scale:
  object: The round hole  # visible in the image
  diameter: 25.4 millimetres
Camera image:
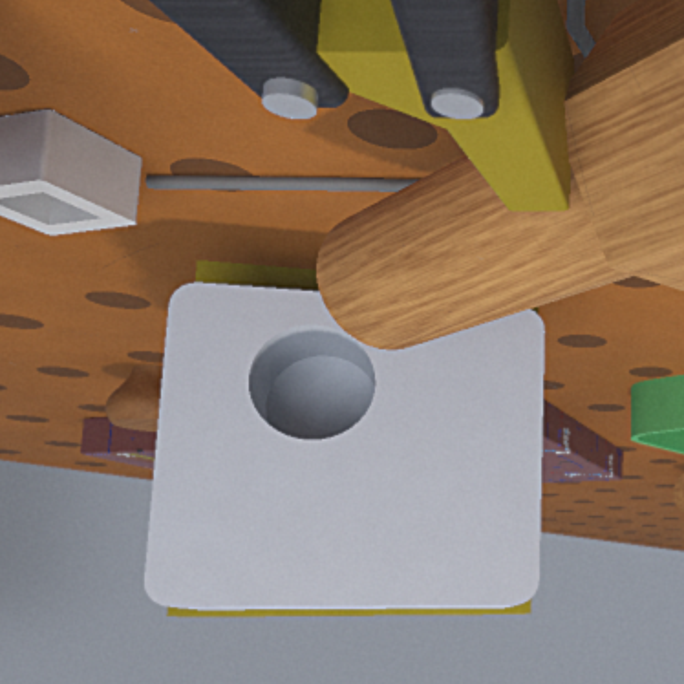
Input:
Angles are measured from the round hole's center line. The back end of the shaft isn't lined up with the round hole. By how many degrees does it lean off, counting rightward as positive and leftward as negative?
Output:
+30°
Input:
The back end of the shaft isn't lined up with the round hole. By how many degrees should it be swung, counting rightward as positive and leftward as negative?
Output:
-30°
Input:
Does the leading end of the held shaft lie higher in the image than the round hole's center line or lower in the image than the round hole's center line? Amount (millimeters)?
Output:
Higher, 9.3 mm
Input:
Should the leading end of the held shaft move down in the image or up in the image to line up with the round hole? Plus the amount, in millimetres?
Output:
Down, 9.3 mm
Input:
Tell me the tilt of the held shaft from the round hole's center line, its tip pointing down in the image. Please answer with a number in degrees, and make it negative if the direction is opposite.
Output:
-1
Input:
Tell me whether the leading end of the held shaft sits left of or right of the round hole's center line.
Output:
Right
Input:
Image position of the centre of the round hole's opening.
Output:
[313, 381]
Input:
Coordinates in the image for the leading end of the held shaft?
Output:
[384, 281]
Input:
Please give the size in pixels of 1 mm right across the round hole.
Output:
5.0
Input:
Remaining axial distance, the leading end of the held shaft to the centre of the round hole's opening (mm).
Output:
Hard to tell when looking along the axis: probably 37 to 62 mm. A side view would help.
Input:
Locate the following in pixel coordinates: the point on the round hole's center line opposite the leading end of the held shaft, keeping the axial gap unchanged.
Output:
[288, 324]
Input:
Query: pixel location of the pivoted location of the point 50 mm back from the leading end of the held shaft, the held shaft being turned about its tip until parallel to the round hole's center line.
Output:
[373, 164]
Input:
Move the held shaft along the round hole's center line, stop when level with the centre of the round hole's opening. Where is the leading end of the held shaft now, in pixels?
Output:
[390, 345]
